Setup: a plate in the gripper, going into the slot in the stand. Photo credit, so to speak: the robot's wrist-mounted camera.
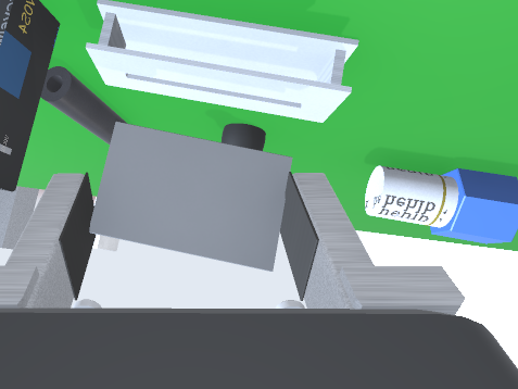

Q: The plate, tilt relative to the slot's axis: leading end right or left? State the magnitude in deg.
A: 0°

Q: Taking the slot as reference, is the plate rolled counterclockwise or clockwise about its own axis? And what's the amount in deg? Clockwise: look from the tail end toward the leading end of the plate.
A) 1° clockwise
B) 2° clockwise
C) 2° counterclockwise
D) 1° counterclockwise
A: B

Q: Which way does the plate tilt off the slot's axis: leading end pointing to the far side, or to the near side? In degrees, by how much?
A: far side, 1°
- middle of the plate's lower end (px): [203, 139]
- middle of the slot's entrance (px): [212, 90]
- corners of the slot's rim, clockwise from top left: [125, 73], [303, 104], [300, 108], [127, 77]
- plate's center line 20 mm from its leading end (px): [190, 201]
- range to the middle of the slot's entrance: 12.7 cm
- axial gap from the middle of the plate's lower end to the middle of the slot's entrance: 16.6 mm
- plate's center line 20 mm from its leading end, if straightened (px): [190, 201]
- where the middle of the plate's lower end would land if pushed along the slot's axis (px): [213, 90]
